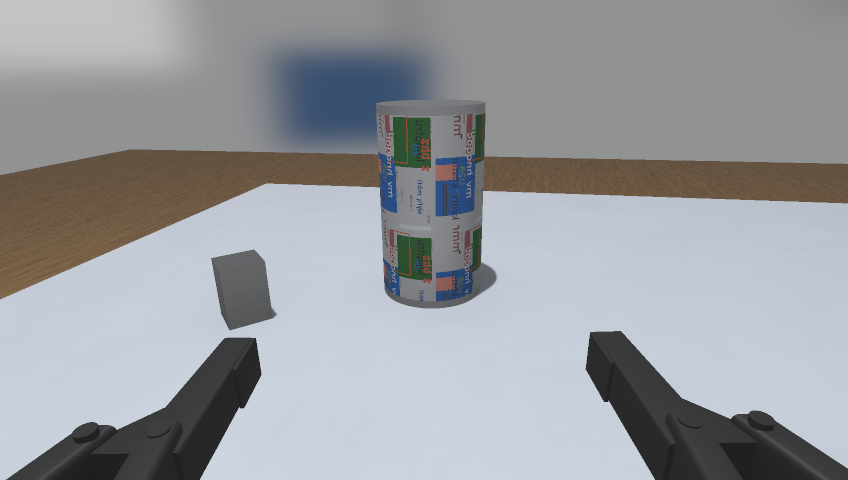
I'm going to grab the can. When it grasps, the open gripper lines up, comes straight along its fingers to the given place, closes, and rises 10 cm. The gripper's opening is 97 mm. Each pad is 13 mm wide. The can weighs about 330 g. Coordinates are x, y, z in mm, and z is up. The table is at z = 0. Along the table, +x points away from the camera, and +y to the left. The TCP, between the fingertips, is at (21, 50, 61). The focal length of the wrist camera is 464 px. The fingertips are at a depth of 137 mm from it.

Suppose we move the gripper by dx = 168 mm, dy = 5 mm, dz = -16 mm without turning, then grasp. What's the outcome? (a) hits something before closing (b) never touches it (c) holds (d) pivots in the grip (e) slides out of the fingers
c
